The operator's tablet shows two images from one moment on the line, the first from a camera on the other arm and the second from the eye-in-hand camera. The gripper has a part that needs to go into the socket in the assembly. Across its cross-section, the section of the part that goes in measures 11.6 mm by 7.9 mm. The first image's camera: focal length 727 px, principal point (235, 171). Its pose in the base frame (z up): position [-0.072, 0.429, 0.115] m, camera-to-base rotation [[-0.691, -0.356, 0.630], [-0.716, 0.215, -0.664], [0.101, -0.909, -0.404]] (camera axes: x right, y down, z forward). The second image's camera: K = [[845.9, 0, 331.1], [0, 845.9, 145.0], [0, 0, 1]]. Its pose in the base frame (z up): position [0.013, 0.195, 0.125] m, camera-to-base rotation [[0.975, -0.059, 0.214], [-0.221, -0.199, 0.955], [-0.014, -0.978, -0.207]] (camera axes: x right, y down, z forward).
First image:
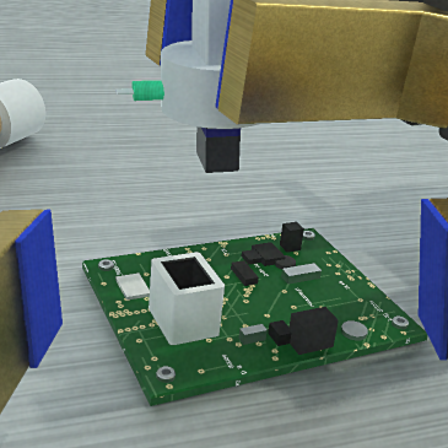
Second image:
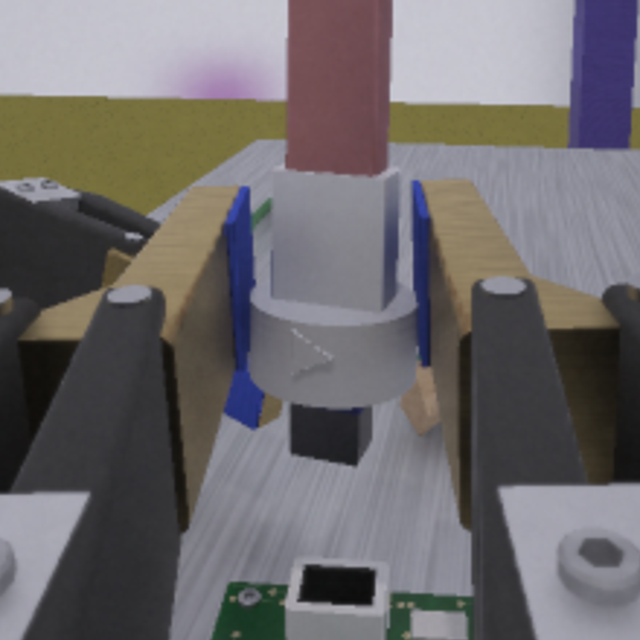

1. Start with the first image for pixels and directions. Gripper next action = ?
Tilt the part's tail end 4° to the right, pivoting on its tip. Turn it 12° anticlockwise, as seen from its tail end. Move the part 5 mm to the left and 2 mm nearer to the camera. Then guide it straight in.
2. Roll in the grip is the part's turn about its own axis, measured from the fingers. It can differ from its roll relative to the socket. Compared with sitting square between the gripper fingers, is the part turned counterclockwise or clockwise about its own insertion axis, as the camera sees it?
Clockwise
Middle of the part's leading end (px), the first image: (217, 162)
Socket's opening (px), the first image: (187, 272)
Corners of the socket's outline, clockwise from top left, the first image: (162, 262), (194, 257), (213, 283), (180, 288)
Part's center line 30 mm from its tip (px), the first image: (220, 37)
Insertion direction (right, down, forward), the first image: [-0.10, 0.91, 0.40]
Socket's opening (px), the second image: (337, 584)
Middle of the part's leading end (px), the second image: (330, 449)
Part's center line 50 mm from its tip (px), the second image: (337, 149)
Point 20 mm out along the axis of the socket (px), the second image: (336, 483)
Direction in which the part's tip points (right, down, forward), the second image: [-0.02, 0.99, 0.15]
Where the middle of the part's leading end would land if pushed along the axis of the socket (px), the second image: (333, 605)
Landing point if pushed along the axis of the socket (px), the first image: (206, 270)
